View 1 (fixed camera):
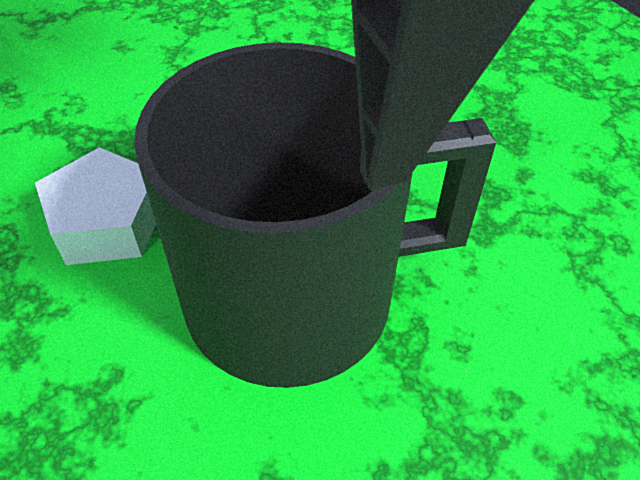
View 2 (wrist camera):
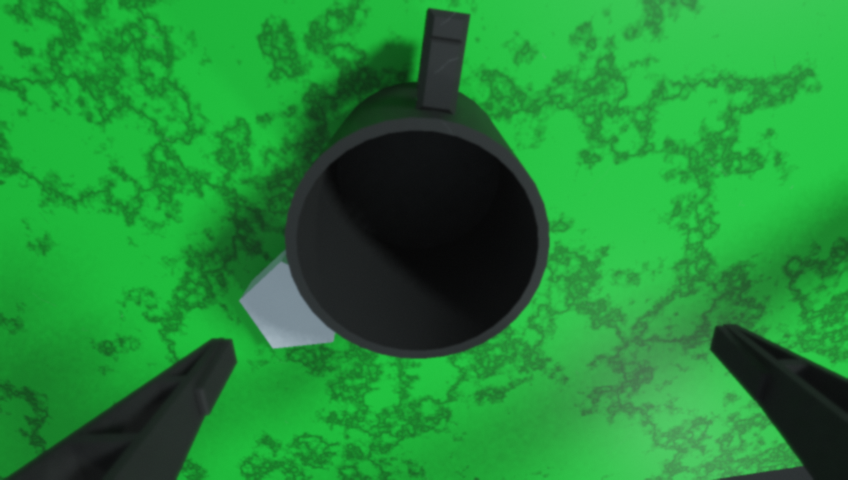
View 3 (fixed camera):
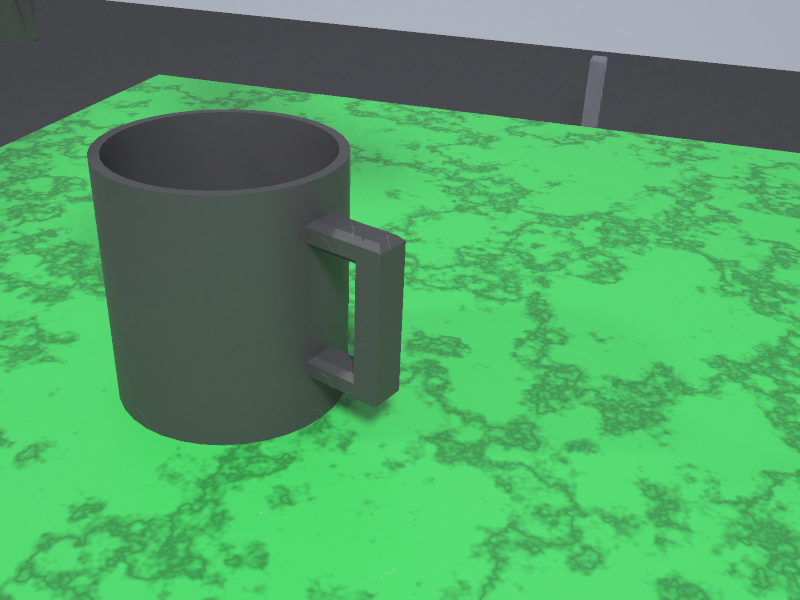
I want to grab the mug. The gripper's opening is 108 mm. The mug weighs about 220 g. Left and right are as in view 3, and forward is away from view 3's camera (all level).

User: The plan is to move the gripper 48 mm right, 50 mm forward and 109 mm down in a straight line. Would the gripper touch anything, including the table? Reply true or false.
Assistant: true
